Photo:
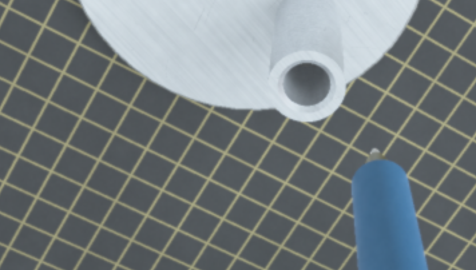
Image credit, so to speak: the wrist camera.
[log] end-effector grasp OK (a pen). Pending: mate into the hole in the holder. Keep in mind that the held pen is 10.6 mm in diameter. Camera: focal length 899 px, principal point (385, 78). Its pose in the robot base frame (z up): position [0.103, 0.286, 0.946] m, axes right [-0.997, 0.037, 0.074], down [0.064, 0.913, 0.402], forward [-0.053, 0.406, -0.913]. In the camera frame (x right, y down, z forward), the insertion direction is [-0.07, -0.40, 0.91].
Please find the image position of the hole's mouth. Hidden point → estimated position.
(306, 86)
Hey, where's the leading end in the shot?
(374, 150)
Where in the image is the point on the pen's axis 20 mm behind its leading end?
(381, 195)
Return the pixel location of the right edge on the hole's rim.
(330, 85)
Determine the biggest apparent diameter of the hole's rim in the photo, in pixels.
48
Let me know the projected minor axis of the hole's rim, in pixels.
43
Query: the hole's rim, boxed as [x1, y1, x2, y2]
[282, 64, 330, 108]
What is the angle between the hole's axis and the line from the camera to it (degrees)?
24
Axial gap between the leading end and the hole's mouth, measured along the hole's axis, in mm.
30.7 mm
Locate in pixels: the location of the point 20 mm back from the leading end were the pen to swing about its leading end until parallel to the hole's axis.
(381, 203)
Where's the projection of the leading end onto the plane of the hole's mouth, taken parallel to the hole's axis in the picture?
(366, 88)
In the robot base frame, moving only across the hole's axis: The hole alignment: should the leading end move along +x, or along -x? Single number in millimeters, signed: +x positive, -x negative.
13.7
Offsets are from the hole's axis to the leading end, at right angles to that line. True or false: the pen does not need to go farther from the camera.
True
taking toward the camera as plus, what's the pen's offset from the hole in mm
-1.3 mm
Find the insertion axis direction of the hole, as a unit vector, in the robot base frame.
[0.00, 0.00, -1.00]
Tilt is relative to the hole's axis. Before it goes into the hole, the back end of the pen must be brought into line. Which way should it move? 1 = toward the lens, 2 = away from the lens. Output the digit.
2
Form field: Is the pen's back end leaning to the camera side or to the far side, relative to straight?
The back end leans 4° to the camera side.
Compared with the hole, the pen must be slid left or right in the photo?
Left
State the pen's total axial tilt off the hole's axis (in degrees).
4
